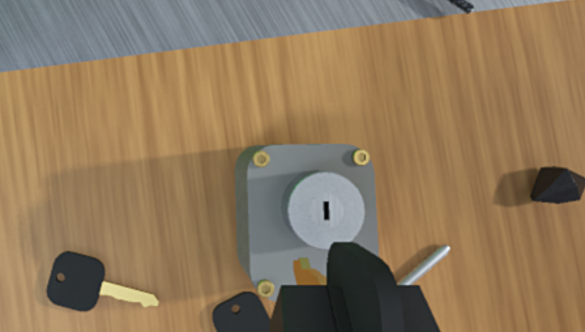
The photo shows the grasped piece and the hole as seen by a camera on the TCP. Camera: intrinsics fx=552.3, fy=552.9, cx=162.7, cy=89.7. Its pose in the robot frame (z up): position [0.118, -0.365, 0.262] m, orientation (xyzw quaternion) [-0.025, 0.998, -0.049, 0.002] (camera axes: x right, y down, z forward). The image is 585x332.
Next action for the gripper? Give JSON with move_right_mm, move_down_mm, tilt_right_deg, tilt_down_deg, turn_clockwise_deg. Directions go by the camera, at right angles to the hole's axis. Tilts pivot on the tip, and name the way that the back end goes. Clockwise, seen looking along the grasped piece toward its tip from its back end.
{"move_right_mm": 31.4, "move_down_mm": -1.7, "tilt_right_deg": 0, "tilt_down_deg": -2, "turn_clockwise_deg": -1}
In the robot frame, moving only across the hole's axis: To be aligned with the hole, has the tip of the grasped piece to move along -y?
yes
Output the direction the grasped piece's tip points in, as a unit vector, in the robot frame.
[0.01, -0.04, -1.00]
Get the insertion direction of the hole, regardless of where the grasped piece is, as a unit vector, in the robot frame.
[0.00, 0.00, -1.00]
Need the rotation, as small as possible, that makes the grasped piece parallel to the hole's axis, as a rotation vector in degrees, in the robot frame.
[2, 0, 0]
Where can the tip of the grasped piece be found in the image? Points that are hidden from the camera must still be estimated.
[297, 264]
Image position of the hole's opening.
[326, 210]
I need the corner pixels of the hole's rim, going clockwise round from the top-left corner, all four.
[323, 201], [328, 201], [329, 220], [323, 220]
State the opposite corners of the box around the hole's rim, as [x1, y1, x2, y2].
[323, 201, 329, 220]
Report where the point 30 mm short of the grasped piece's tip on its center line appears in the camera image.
[341, 311]
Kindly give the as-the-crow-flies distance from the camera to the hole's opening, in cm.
22.0 cm
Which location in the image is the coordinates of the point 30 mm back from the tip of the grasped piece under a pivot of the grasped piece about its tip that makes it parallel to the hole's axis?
[340, 303]
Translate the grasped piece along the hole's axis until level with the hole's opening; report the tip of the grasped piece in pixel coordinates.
[242, 215]
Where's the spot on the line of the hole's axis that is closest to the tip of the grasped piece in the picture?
[439, 256]
